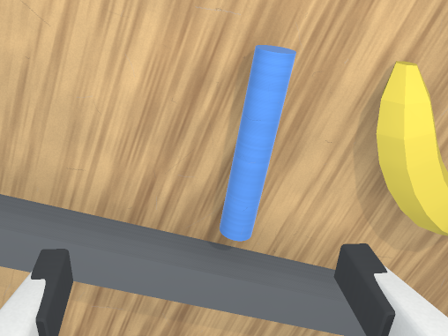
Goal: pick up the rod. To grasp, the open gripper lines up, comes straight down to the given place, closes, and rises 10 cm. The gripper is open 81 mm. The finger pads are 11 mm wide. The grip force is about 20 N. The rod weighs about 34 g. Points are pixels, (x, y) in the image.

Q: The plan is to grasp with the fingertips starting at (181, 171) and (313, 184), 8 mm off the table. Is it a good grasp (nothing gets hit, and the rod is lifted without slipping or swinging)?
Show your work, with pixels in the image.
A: Way in: clear.
The fingers overlap it by 13 mm from their tips.
Width at the pads: 20 mm
Once gripped, the pads press on it head-on.
Weight: about 34 g
Center of mass: (253, 150), 19 mm horizontally from the middle of where it's gripped
The pads can hold that.
Answer: Yes.
